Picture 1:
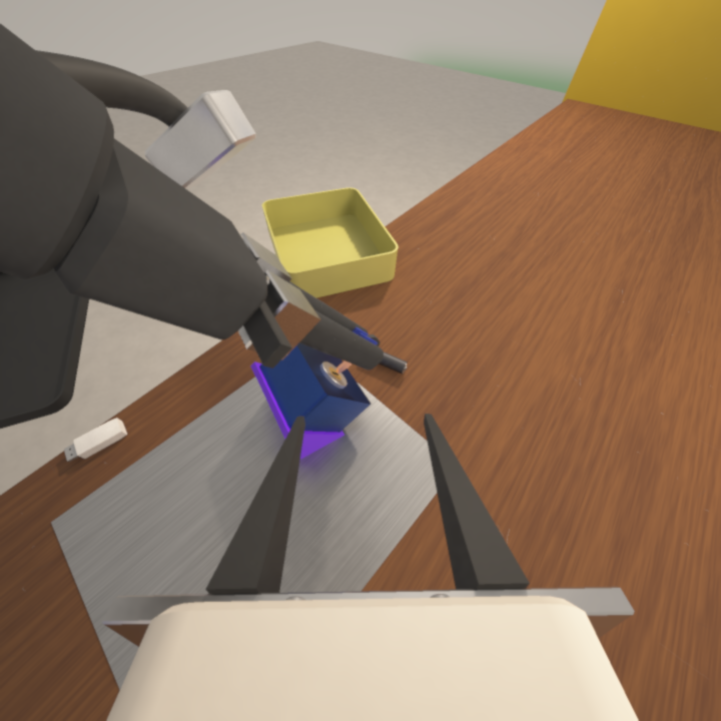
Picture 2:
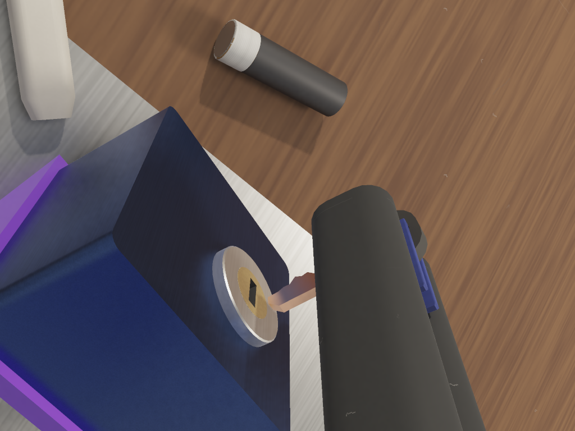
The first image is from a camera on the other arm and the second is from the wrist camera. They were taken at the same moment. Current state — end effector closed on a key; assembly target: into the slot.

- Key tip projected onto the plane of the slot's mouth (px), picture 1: [334, 375]

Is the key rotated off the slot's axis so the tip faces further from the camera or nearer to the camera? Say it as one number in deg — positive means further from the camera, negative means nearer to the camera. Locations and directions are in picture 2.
-4

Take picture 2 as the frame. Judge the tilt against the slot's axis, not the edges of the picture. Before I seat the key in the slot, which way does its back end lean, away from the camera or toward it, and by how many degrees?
Away from the camera, by 4 degrees.
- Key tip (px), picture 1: [337, 372]
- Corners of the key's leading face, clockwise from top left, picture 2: [267, 297], [272, 303], [273, 310], [268, 303]

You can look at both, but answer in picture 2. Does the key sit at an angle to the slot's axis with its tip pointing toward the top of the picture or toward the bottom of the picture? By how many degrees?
Down, 3°

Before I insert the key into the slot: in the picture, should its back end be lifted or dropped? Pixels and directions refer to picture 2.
Dropped
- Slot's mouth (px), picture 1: [335, 373]
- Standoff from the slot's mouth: 3.7 mm
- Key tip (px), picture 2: [270, 303]
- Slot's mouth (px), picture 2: [252, 292]
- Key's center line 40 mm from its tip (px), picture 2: [411, 232]
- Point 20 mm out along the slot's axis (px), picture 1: [351, 357]

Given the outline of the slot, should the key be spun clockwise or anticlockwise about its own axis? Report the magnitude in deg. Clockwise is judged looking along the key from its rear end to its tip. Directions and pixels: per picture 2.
0°
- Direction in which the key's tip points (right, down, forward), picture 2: [-0.86, 0.47, 0.19]
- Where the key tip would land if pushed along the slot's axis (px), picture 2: [258, 309]
